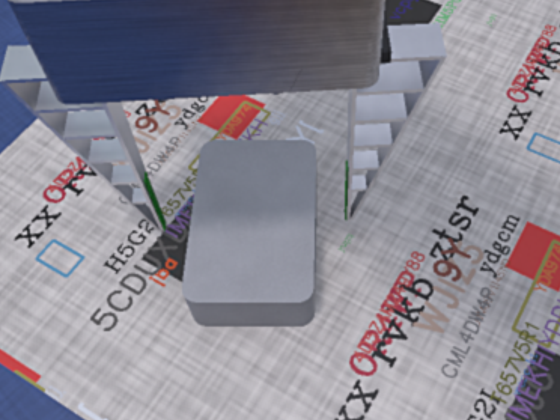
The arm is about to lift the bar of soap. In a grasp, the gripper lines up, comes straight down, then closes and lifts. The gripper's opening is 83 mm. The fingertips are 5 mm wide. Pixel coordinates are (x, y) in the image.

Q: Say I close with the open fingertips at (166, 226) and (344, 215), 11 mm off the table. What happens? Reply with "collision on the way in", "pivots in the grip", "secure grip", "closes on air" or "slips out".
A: secure grip
